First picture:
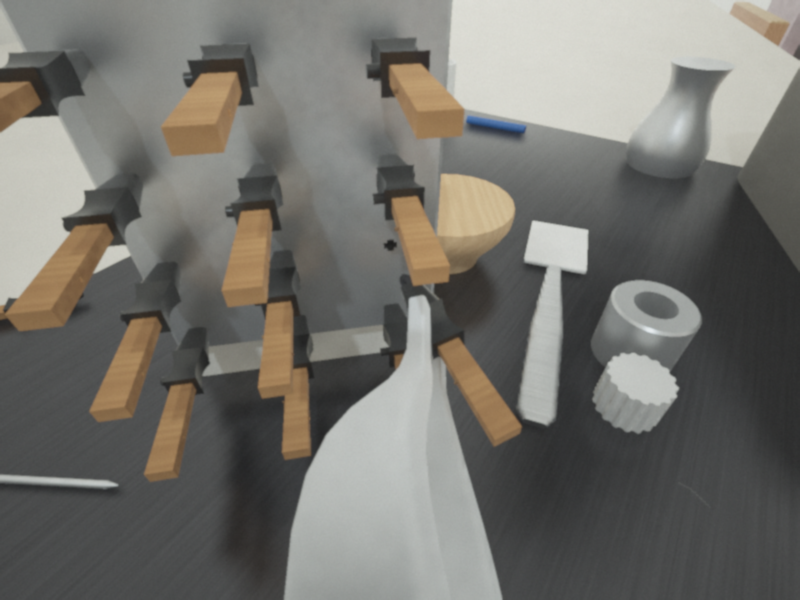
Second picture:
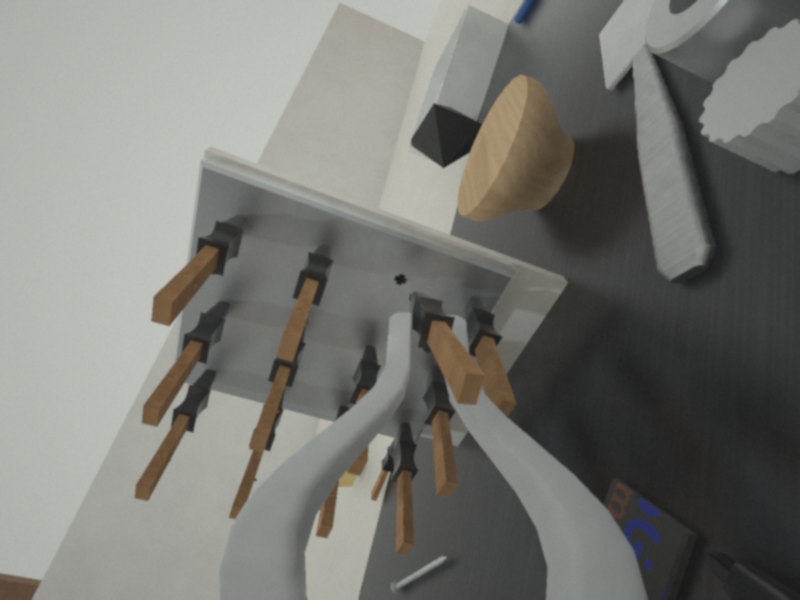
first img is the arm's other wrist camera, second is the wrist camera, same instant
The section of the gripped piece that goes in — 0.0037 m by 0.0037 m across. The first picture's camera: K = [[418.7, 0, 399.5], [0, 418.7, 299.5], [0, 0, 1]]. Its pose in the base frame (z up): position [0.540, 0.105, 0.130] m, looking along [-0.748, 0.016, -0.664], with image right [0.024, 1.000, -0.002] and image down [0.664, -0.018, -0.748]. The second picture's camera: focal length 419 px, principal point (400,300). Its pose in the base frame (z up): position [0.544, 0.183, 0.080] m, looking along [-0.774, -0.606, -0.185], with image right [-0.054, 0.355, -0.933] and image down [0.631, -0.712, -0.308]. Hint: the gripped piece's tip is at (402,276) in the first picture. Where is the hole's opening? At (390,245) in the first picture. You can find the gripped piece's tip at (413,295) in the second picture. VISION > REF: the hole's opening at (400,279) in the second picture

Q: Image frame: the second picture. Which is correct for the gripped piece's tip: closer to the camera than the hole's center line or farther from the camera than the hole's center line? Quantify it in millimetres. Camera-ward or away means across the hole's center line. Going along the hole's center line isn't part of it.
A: 0.3 mm closer
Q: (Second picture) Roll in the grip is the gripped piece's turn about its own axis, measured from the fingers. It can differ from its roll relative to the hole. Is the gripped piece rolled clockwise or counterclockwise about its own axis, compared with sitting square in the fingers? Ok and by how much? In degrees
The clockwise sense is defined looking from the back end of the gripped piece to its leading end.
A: 8° clockwise
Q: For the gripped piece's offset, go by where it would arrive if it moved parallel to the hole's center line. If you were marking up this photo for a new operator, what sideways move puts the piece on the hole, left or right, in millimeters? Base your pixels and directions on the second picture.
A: Left, 4.1 mm
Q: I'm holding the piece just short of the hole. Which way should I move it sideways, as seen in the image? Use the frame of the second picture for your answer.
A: Left.
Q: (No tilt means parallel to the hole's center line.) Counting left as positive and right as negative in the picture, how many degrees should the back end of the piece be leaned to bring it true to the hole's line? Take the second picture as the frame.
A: 10°
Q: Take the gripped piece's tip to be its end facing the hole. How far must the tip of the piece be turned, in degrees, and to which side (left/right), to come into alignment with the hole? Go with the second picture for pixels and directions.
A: 10 degrees, right
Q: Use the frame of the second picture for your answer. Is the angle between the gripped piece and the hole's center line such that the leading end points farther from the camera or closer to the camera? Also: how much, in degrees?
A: 11° farther
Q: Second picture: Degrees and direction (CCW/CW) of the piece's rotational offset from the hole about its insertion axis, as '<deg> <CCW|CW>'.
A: 9 CCW
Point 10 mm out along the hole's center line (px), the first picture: (395,264)
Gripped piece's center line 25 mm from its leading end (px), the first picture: (442,337)
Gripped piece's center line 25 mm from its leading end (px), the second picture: (433,327)
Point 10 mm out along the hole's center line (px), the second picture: (400,294)
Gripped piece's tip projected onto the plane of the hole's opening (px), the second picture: (413,278)
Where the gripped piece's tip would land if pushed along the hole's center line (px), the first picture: (396,254)
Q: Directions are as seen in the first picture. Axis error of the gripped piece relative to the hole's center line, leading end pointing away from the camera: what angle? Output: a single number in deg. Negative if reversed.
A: -8
